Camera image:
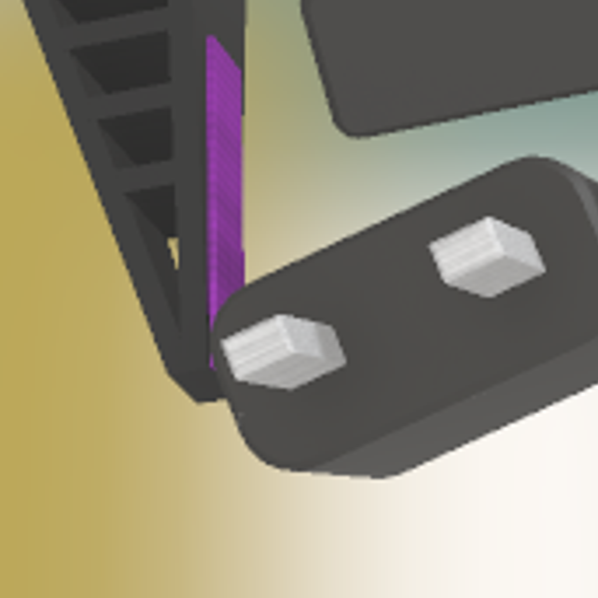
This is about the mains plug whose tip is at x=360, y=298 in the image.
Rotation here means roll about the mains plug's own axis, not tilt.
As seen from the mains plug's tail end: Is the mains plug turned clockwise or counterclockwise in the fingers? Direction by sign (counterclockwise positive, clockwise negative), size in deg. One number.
-15
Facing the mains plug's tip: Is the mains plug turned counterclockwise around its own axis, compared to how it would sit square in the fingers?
yes
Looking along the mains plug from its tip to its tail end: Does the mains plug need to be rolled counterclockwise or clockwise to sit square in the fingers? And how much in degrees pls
clockwise, 15°
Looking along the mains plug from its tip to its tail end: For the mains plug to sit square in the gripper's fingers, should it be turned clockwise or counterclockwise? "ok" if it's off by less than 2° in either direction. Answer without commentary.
clockwise
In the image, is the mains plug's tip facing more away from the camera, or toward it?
toward
